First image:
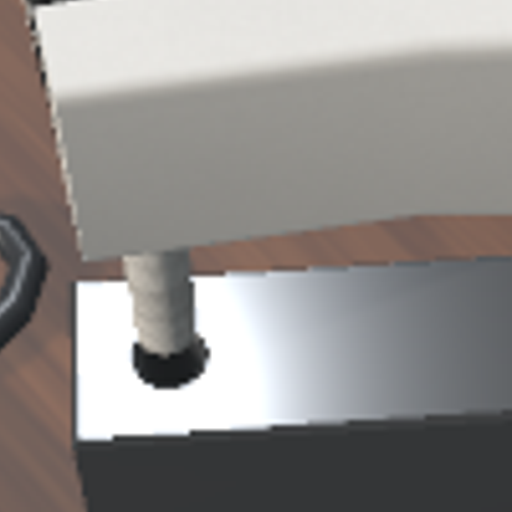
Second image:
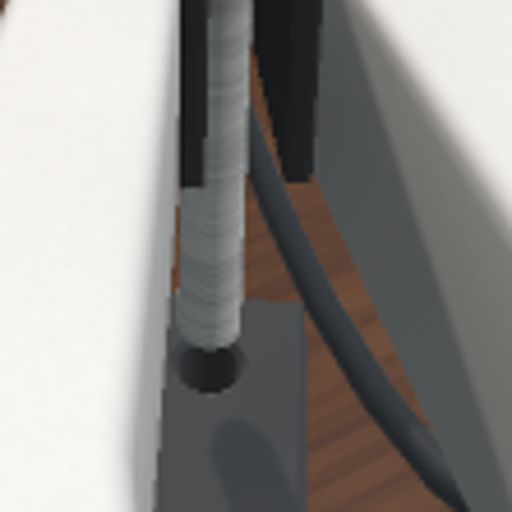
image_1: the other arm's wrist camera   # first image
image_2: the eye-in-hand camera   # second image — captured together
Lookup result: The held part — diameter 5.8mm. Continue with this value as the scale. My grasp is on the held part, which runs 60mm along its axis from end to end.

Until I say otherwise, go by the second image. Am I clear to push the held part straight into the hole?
Yes. It's lined up and straight, so push it straight in.
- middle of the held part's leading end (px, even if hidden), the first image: (166, 332)
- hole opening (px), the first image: (169, 355)
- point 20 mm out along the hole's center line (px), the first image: (154, 235)
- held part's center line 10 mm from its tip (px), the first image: (159, 272)
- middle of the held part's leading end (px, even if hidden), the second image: (209, 331)
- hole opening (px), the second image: (208, 363)
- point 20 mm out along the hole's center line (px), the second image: (212, 202)
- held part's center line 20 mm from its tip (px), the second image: (212, 166)
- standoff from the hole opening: 4.2 mm
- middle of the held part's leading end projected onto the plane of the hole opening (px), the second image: (208, 363)
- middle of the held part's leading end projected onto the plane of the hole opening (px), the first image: (169, 355)
